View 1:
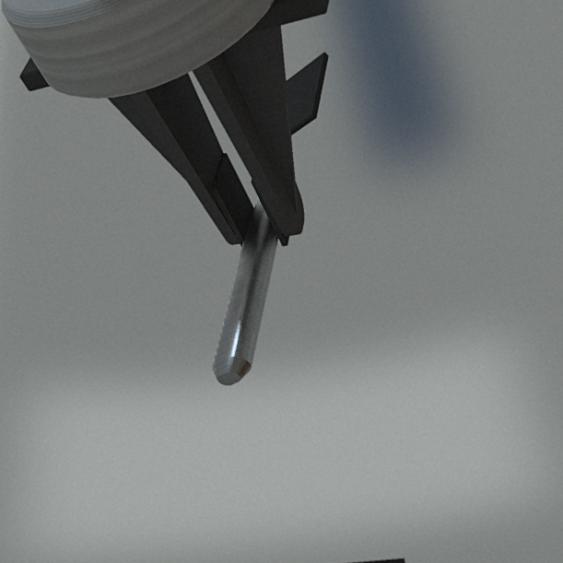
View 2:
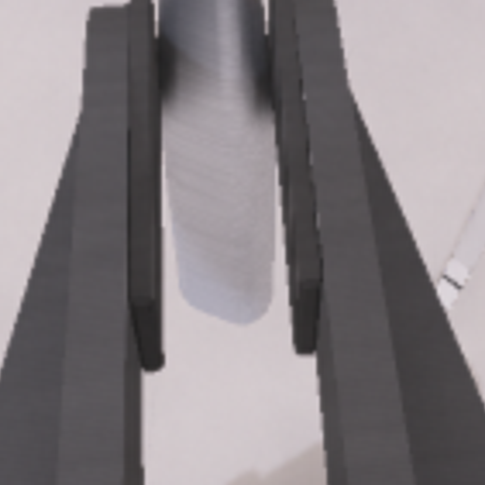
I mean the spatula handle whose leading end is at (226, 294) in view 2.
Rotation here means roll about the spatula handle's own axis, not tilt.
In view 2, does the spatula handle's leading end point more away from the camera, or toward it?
away
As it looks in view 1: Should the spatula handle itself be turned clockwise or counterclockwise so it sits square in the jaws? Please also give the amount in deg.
24 degrees clockwise
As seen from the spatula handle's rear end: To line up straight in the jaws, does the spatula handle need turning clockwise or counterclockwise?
counterclockwise
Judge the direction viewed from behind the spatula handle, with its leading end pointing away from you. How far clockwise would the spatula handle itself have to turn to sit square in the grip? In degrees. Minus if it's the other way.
-24
